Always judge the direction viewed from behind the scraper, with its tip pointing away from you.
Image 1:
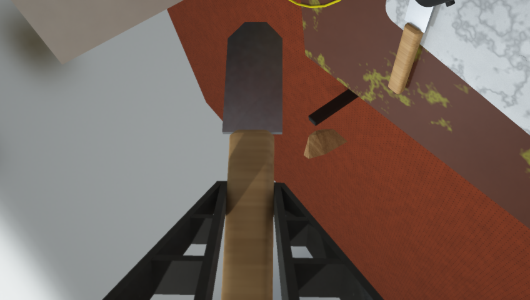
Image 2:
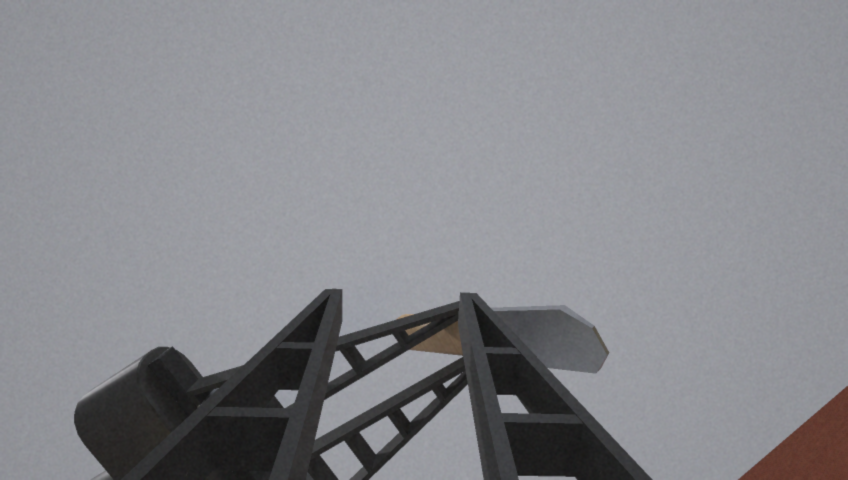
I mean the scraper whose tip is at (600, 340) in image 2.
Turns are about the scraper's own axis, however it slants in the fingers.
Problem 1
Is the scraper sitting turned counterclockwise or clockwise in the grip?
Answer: Counterclockwise
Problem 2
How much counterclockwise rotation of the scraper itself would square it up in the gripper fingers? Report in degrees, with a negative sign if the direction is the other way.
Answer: -4
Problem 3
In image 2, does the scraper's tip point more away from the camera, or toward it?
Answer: Toward
